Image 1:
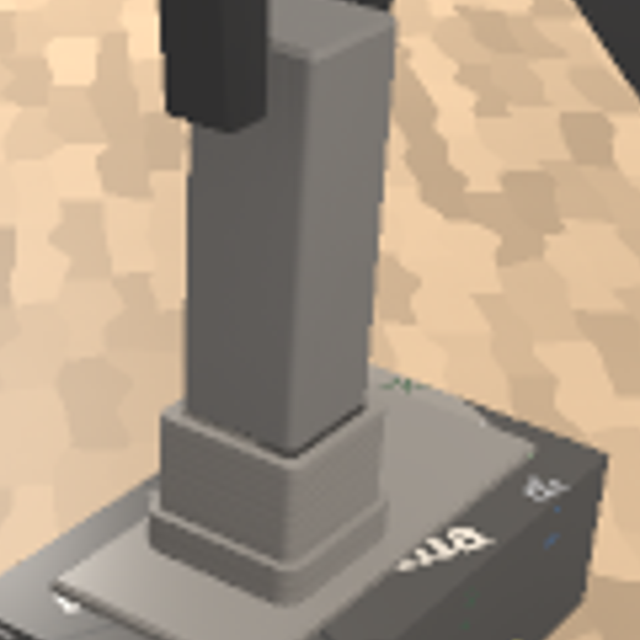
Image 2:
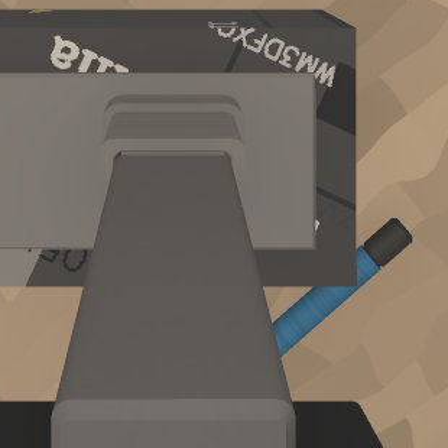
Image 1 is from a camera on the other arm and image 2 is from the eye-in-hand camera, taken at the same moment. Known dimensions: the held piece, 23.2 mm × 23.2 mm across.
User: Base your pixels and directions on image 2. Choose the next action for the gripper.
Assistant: It's lined up and straight, so slide it straight in.
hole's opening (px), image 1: (274, 409)
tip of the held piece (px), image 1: (274, 407)
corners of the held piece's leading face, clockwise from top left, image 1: (187, 411), (260, 365), (360, 404), (289, 453)
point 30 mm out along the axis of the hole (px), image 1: (284, 245)
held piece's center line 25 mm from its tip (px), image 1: (281, 272)
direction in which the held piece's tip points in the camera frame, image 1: [-0.04, 0.80, 0.60]
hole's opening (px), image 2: (173, 210)
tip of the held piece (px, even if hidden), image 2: (172, 211)
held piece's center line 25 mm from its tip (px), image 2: (172, 281)
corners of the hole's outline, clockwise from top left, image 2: (114, 152), (231, 152), (231, 269), (114, 269)
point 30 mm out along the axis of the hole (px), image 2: (172, 299)
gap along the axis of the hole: 0 mm
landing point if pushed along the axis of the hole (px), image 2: (172, 211)
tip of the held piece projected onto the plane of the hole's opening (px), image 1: (274, 408)
